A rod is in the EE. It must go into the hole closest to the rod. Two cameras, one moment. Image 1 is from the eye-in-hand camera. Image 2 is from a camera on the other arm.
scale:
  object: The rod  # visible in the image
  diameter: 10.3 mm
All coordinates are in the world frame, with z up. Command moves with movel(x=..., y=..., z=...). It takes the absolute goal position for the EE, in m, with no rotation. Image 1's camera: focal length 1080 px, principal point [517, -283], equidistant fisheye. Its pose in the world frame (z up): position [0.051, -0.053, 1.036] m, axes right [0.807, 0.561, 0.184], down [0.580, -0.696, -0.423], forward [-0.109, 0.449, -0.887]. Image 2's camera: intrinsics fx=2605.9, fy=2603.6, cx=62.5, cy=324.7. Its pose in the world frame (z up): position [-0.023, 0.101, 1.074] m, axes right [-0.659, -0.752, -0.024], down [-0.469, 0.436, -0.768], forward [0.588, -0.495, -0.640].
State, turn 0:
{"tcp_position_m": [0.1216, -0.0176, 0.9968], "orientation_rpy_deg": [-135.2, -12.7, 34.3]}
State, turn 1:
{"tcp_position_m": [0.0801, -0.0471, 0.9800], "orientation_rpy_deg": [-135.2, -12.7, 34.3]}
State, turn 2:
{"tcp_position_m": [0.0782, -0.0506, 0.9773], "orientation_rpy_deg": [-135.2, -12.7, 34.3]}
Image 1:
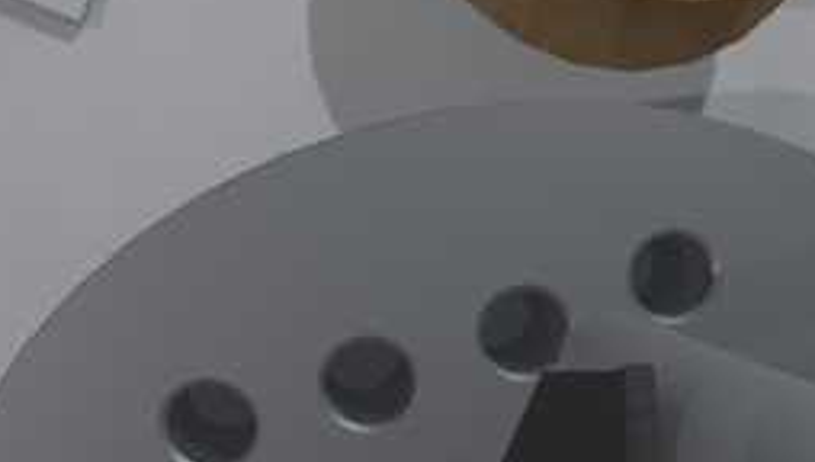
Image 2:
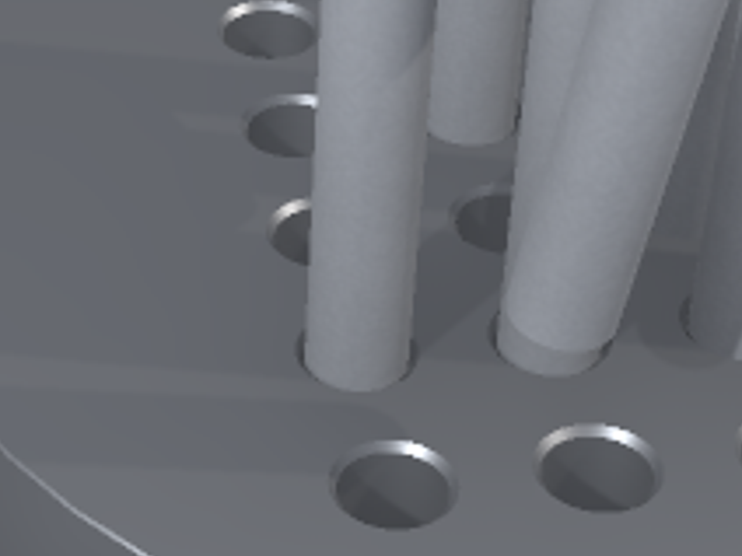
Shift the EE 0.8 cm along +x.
movel(x=0.0862, y=-0.0506, z=0.9773)

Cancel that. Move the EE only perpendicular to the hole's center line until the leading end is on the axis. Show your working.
Now at [0.0782, -0.0506, 0.9773]
Move by [-0.0046, -0.0024, 0.0000]
x: 0.0782 - 0.0046 = 0.0736
y: -0.0506 - 0.0024 = -0.0530
z: 0.9773 + 0.0000 = 0.9773
So: movel(x=0.0736, y=-0.0530, z=0.9773)

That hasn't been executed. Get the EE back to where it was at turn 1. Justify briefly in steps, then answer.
Now at [0.0782, -0.0506, 0.9773]
Move by [0.0019, 0.0035, 0.0027]
x: 0.0782 + 0.0019 = 0.0801
y: -0.0506 + 0.0035 = -0.0471
z: 0.9773 + 0.0027 = 0.9800
So: movel(x=0.0801, y=-0.0471, z=0.9800)
